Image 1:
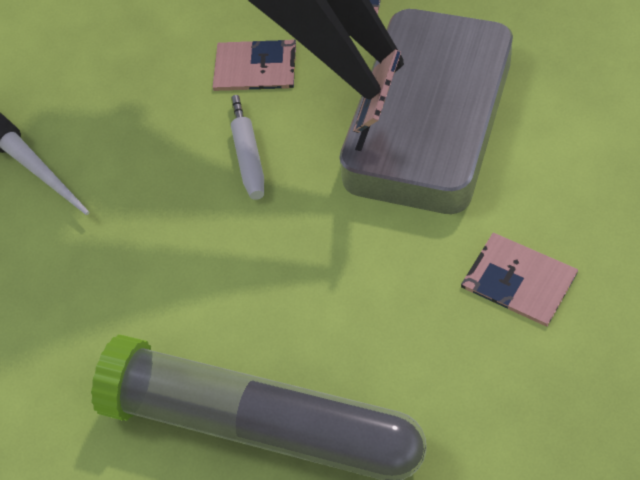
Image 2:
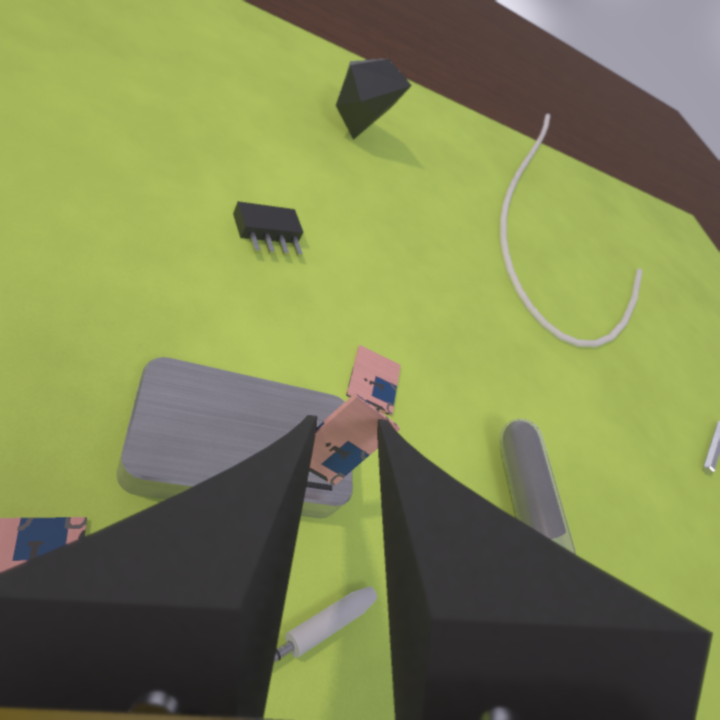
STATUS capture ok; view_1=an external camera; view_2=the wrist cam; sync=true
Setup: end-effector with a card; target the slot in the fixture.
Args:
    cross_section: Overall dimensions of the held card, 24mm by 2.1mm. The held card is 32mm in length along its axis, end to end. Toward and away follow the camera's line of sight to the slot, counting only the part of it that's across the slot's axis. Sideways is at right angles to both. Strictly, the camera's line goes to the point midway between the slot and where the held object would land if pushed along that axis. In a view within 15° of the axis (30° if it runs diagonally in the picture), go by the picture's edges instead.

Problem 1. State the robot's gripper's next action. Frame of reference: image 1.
Swing the card's rear end 13 degrees left and 33 degrees away from the camera, pivoting on its leading end. Move the card 1 mm toward the camera. Then push it straight in.
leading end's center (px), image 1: (365, 100)
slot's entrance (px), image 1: (367, 124)
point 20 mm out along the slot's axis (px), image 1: (364, 88)
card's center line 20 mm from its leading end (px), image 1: (378, 91)
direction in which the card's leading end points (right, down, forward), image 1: [-0.17, 0.03, 0.98]
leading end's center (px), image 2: (310, 471)
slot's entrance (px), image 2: (301, 483)
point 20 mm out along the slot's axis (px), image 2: (324, 461)
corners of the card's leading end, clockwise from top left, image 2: (285, 454), (332, 481), (334, 486), (286, 459)
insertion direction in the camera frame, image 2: [-0.45, 0.55, 0.70]
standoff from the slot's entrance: 12 mm
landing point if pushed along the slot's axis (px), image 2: (298, 483)
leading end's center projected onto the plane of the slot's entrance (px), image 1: (367, 121)

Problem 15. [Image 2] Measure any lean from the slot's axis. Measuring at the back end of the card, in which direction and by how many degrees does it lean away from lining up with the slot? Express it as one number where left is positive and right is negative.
-4°

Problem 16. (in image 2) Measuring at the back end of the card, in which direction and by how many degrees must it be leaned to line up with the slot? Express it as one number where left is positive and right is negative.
+4°
